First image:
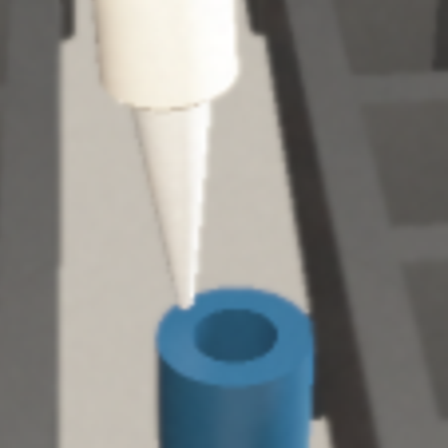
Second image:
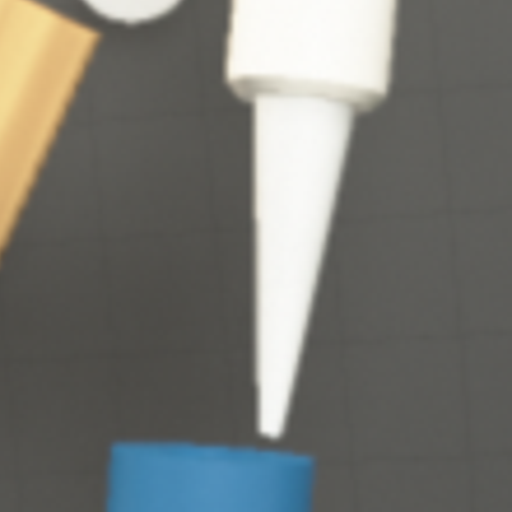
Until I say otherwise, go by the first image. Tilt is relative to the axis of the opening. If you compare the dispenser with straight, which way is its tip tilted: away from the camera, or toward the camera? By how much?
Toward the camera, 1.7 degrees
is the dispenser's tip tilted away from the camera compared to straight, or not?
no
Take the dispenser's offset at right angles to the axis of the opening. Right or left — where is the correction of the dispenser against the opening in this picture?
Right
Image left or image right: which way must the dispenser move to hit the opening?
Image right
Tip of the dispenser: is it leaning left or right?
Right.
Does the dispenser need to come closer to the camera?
Yes.
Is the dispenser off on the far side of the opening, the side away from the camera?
Yes
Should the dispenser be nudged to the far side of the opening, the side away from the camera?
No
